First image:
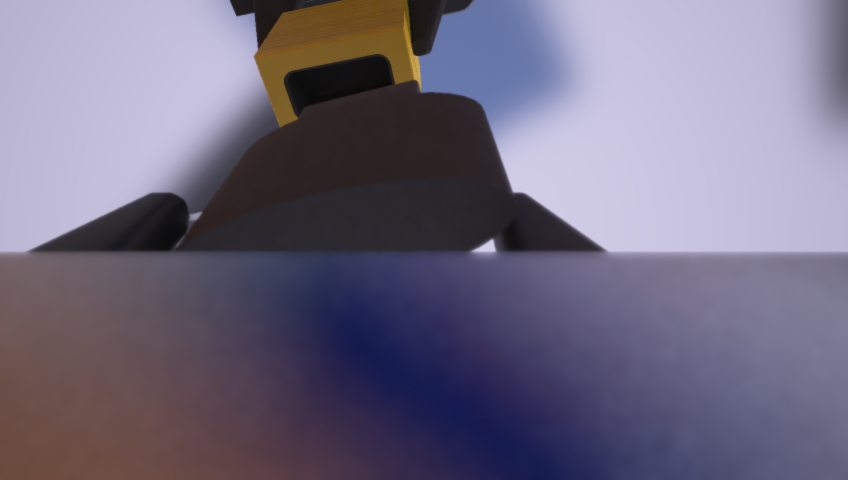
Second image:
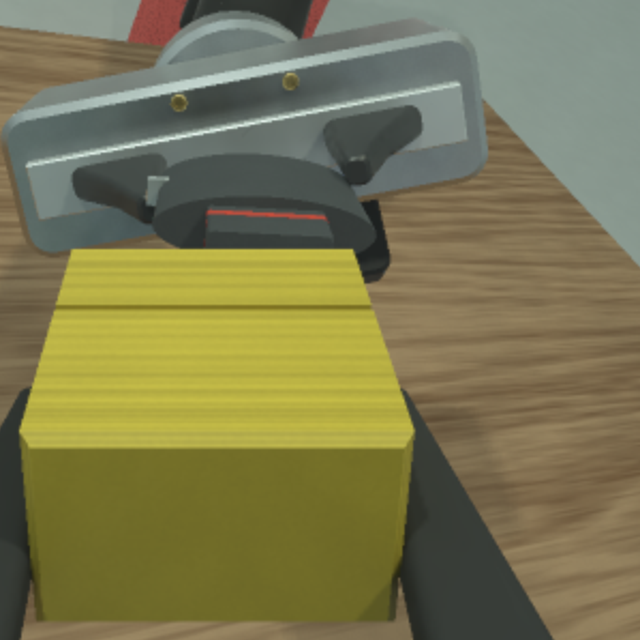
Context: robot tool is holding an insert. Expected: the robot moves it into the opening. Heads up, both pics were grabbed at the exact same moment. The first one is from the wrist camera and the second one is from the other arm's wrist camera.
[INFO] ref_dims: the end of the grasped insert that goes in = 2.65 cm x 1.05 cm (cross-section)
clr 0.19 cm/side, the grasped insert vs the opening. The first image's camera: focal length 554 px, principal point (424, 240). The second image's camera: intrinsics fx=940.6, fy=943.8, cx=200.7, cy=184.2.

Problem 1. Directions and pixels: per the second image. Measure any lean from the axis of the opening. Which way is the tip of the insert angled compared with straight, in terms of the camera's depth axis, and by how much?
Toward the camera, 6°
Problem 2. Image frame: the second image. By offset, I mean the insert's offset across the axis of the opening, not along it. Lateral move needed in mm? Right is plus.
-11 mm
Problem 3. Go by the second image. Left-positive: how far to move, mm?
11 mm
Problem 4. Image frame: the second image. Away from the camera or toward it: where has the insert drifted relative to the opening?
Away from it
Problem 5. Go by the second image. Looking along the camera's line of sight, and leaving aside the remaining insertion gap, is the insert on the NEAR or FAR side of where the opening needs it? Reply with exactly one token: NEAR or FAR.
FAR
